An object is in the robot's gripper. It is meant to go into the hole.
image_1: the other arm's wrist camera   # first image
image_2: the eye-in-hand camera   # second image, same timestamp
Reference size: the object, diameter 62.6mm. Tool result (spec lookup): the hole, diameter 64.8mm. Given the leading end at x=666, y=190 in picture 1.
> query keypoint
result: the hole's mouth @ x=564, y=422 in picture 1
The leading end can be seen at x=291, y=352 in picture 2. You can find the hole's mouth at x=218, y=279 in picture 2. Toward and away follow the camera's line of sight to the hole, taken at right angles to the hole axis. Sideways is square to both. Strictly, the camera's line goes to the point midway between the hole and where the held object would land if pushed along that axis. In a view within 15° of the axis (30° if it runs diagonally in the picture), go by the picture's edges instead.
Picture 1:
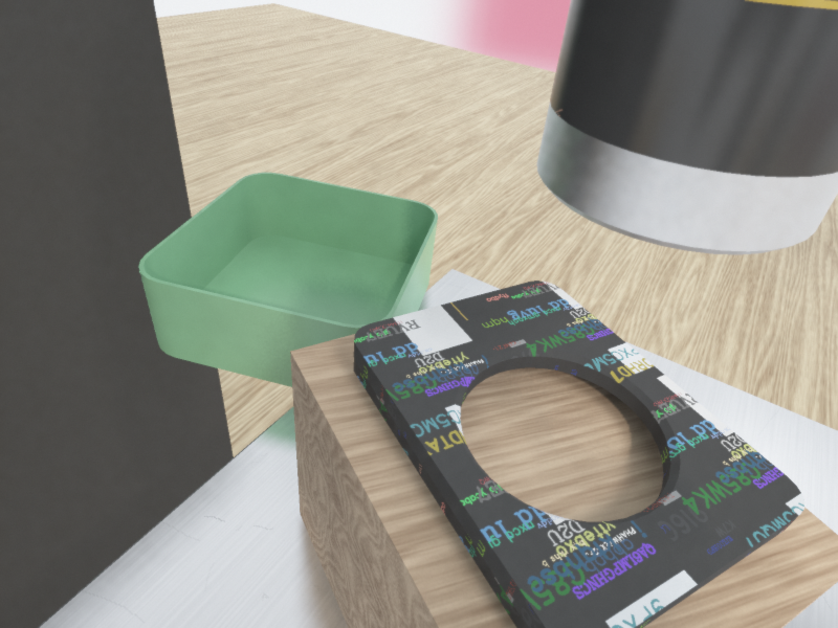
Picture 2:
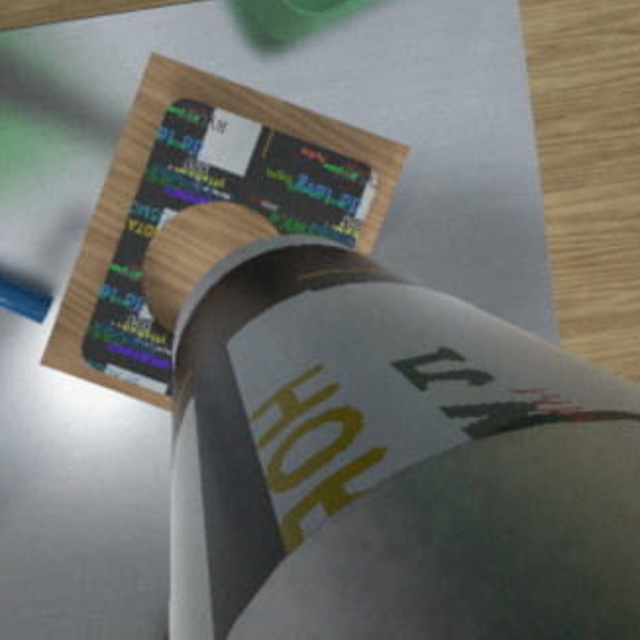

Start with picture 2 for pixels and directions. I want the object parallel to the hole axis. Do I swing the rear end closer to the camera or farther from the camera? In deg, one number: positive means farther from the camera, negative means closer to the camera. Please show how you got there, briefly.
If it were straight, the object would be seen about 27° from end-on
It's seen about 25° from end-on
Its rear end leans 27 - 25 = 2° closer to the camera, so its leading end points farther from the camera
So: 2
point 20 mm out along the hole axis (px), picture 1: x=583, y=376
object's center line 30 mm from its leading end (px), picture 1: x=716, y=55
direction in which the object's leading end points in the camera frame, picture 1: [-0.06, 0.79, 0.61]
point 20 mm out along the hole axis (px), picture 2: x=223, y=294
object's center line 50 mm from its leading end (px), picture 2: x=370, y=477
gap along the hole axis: 74.0 mm
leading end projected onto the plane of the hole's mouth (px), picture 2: x=245, y=277
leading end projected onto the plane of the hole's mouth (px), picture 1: x=579, y=401
